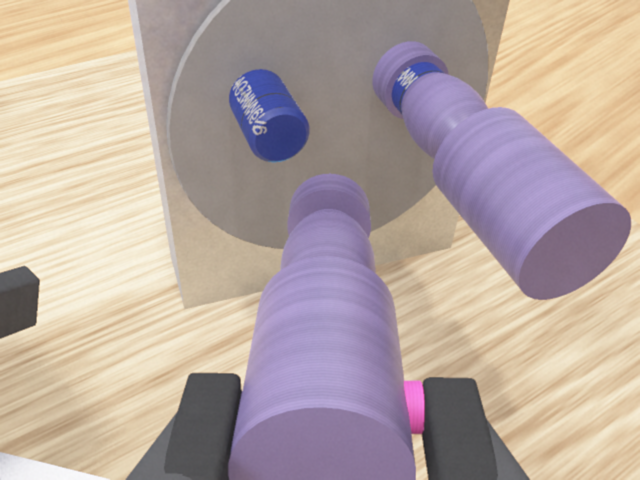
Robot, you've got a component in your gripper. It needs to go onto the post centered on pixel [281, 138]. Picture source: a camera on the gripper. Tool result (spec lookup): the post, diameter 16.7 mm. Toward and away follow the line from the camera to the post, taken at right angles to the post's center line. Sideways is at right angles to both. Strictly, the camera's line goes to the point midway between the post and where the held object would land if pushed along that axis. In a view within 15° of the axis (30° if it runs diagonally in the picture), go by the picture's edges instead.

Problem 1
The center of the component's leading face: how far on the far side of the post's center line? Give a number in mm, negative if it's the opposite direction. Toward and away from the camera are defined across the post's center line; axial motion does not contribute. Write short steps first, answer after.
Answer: Leading end at [329, 209], post at [281, 138]
Gap along the axis ≈ 15.0 mm
Pushed straight on, it lands at [310, 177]
Its miss has a component of 48.7 px away from the camera
Scale that way ≈ 2.92 px/mm
Offset = 48.7 / 2.92 = 16.7 mm
Final answer: 16.7

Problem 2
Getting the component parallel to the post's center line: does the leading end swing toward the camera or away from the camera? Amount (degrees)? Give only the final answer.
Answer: toward, 21°

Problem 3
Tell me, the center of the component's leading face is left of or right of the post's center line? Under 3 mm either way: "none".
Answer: none

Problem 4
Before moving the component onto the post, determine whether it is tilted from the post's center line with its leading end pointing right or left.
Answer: right
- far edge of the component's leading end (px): [343, 241]
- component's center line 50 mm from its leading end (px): [326, 326]
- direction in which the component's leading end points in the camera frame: [0.03, -0.50, 0.87]
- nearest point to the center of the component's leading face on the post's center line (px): [299, 170]
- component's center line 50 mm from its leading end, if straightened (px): [413, 354]
